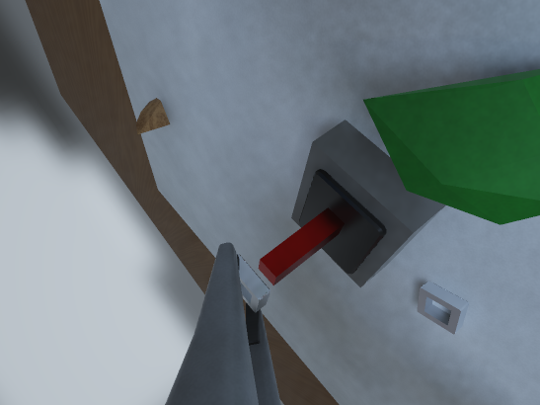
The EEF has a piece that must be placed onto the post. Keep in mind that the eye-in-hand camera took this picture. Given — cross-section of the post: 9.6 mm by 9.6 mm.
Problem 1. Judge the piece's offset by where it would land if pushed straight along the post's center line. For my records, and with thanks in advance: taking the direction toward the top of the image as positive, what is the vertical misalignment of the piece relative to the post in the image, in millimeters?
+1.2 mm
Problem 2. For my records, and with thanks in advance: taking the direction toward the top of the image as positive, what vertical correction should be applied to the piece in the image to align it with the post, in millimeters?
-1.2 mm
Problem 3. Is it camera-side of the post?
Yes.
